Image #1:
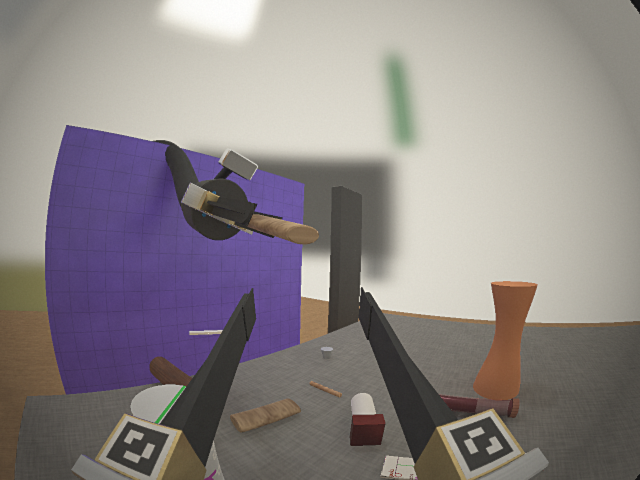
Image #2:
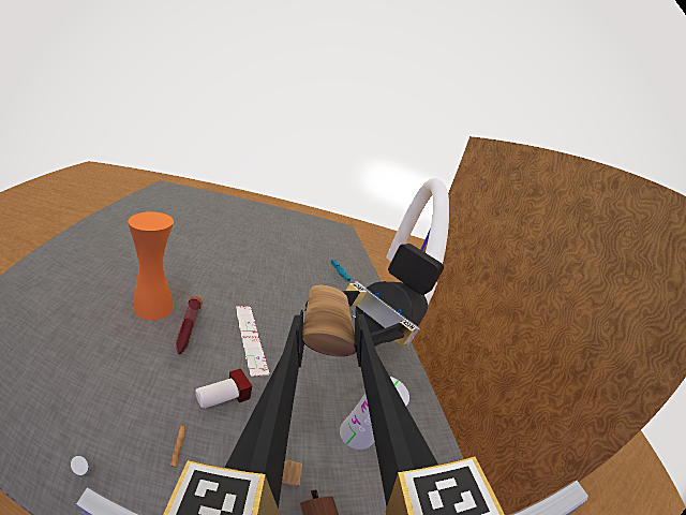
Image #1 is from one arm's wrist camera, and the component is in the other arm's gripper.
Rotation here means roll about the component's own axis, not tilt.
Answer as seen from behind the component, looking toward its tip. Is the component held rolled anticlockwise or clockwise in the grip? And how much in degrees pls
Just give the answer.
Clockwise, 18°
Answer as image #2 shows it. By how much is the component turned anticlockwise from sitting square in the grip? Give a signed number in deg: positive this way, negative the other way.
-18
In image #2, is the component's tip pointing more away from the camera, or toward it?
Away
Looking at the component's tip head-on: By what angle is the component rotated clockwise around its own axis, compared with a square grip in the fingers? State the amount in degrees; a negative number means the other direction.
-18
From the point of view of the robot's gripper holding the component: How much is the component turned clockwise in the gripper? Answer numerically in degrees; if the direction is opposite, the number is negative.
18
